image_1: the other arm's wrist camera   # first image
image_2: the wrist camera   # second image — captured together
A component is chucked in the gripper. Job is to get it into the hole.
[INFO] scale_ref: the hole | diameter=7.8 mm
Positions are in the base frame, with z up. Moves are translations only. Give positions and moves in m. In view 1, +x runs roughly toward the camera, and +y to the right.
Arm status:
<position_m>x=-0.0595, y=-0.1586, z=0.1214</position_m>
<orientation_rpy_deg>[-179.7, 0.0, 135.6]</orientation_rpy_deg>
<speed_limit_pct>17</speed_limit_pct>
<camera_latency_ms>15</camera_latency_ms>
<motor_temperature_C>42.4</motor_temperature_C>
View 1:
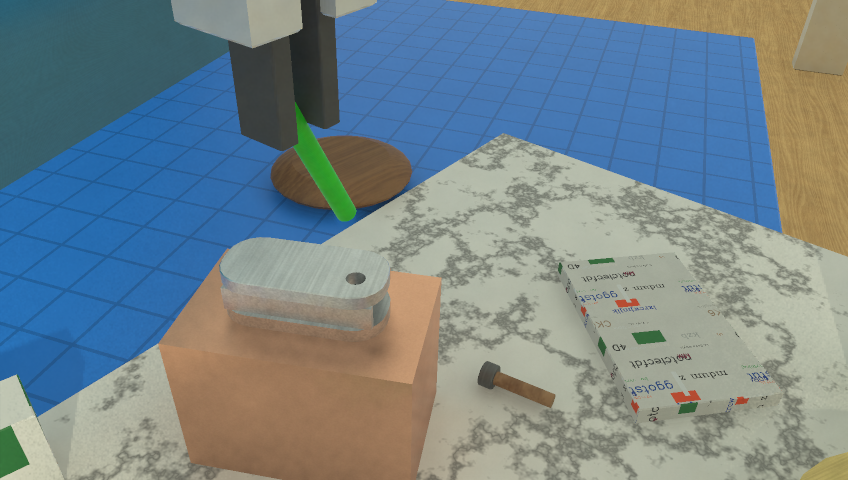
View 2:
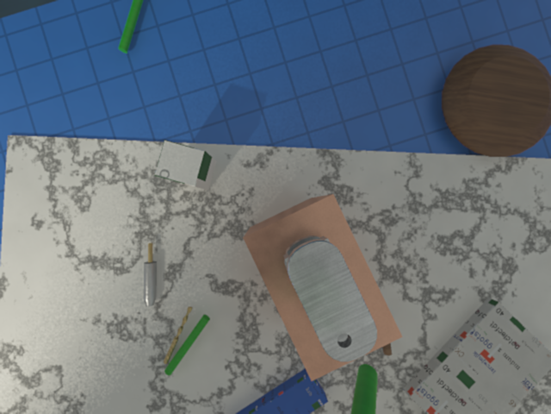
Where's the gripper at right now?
x=-0.0595, y=-0.1586, z=0.1214

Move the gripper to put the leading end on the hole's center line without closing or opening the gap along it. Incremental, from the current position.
x=0.0020, y=0.0022, z=0.0000
